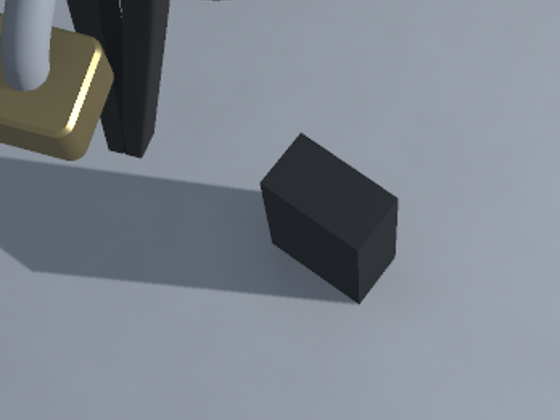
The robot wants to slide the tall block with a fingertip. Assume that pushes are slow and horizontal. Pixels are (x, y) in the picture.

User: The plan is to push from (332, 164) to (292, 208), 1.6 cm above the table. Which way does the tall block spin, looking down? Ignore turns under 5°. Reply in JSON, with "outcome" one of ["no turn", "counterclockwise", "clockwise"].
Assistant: {"outcome": "counterclockwise"}
